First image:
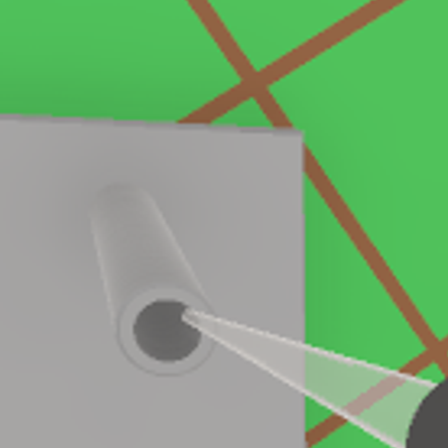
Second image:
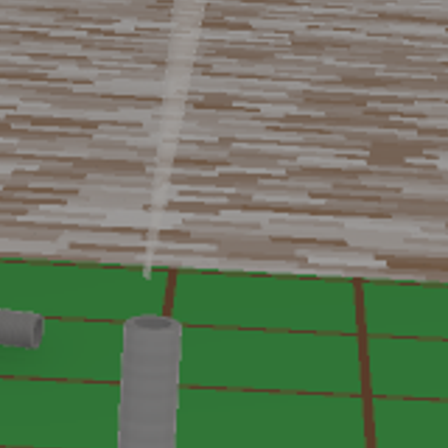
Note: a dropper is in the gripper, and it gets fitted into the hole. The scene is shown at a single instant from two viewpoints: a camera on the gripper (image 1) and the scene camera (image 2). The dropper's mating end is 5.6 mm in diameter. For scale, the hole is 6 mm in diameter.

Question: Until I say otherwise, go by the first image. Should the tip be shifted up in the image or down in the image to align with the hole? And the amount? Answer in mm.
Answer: Down, 2.7 mm
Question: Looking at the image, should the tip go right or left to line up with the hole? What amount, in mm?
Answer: Left, 1.6 mm
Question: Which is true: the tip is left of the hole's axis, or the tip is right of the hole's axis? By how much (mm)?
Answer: Right, 1.6 mm
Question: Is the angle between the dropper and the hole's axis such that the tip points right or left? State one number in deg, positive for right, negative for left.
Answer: -13.7
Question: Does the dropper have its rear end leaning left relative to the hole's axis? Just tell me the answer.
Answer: No
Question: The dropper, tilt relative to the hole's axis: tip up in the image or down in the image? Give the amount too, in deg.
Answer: Down, 1.5°
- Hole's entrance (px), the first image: [167, 330]
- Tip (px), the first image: [188, 315]
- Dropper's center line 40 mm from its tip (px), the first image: [387, 404]
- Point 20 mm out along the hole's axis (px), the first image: [187, 383]
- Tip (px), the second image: [146, 277]
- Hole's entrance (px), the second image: [153, 322]
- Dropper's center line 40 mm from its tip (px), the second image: [184, 31]
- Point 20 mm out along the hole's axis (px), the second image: [159, 202]
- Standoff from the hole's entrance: 6.7 mm
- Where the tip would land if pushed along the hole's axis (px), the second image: [143, 317]
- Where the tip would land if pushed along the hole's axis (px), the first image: [181, 301]
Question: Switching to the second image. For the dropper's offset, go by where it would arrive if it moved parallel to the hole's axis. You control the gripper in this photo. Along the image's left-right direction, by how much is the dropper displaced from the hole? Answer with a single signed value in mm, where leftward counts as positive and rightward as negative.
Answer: +1.5 mm
